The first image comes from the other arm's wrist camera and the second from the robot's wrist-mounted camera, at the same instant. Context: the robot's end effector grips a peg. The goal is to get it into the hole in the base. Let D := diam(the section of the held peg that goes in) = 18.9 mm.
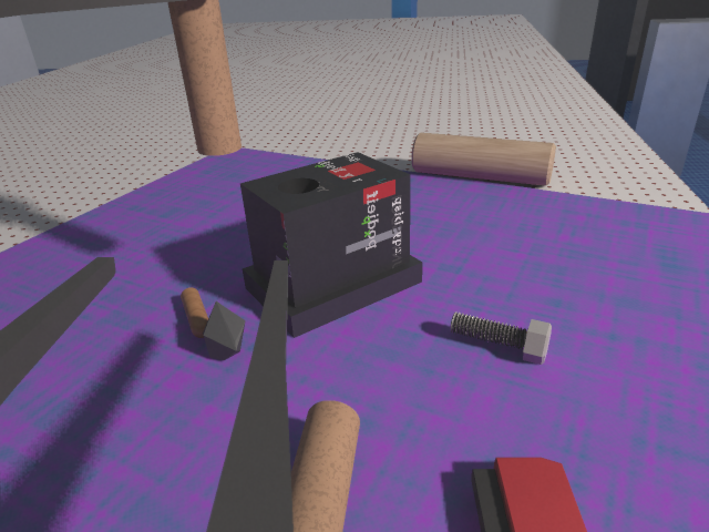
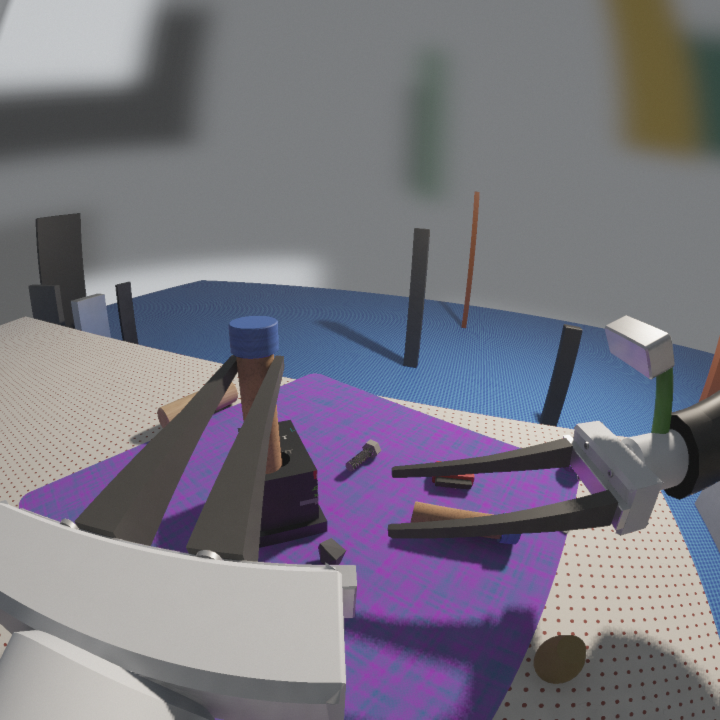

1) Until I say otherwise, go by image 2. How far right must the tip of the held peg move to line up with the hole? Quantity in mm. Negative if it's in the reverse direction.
+7.2

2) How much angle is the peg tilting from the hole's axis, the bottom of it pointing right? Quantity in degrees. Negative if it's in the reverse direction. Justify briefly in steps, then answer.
Bottom at (265, 463)
50 mm back along its center line: (257, 387)
If it were straight, that would be at (257, 387)
The difference has a component of 0.0 px left
At about 1.92 px/mm, that's 0.0 / 1.92 = 0.0 mm
Its back end leans asin(0.0 / 50) = 0° that way
Answer: 0

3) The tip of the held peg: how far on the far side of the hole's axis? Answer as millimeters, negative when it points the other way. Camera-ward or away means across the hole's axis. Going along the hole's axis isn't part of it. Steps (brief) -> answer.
Image 2: bottom at (265, 463), hole at (276, 459)
Image 1: bottom at (219, 148), hole at (298, 185)
Let g be the gap along the axis, d the offset away from image 2's camera, and s the offset to the right in image 2
s ≈ -7.2 mm
In image 2 it looks -2.2 mm out along the axis: 0.79 g + 0.61 d + 0.01 s = -2.2
In image 1 it looks -32.3 mm across the axis (right is positive): 0.95 d + 0.32 s = -32.3
Solving: g = 21.7 mm, d = -31.6 mm
Answer: -31.6

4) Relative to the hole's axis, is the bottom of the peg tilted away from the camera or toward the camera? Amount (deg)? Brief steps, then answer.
Bottom at (265, 463)
50 mm back along its center line: (257, 387)
If it were straight, that would be at (257, 387)
The difference has a component of 0.0 px toward the camera
At about 0.84 px/mm, that's 0.0 / 0.84 = 0.0 mm
Its back end leans asin(0.0 / 50) = 0° that way
Answer: 0°
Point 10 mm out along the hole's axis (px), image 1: (296, 165)
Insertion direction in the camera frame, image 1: [0.04, 0.86, 0.51]
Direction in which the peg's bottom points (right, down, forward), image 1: [0.04, 0.86, 0.51]
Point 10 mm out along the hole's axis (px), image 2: (275, 447)
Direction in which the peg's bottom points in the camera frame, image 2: [-0.04, 0.93, 0.37]
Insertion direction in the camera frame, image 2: [-0.04, 0.93, 0.37]
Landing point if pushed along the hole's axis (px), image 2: (269, 490)
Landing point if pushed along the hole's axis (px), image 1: (228, 194)

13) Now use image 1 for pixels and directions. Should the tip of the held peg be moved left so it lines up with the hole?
No

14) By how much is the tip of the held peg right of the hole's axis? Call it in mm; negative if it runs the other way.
-32.5
